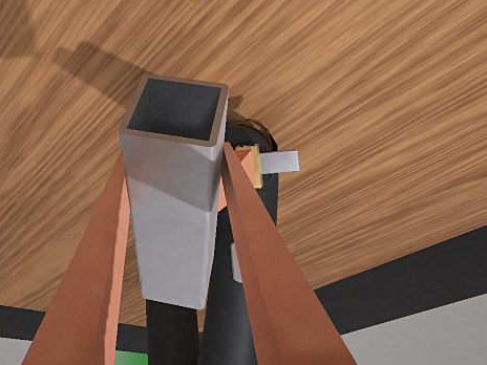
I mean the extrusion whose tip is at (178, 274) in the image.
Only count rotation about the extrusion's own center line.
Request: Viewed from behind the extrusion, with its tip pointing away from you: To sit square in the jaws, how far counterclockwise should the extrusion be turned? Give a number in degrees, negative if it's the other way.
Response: 15
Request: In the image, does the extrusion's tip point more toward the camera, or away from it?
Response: away
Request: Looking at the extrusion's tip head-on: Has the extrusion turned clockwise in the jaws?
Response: no
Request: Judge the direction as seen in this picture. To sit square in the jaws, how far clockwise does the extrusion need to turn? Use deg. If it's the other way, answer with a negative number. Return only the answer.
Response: -15
